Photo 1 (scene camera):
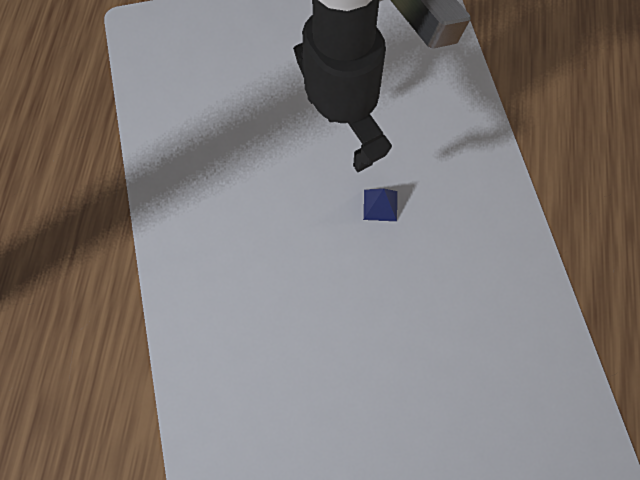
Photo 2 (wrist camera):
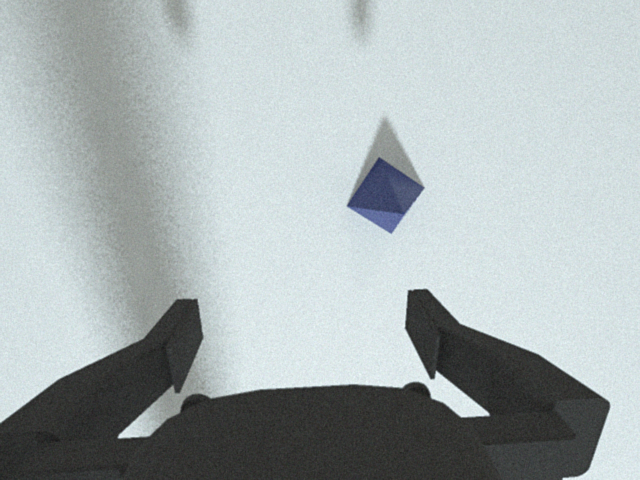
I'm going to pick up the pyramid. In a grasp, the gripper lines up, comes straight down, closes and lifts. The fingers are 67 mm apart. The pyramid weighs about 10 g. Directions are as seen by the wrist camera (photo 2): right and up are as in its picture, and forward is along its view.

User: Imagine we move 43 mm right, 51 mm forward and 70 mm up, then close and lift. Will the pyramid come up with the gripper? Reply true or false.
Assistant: false
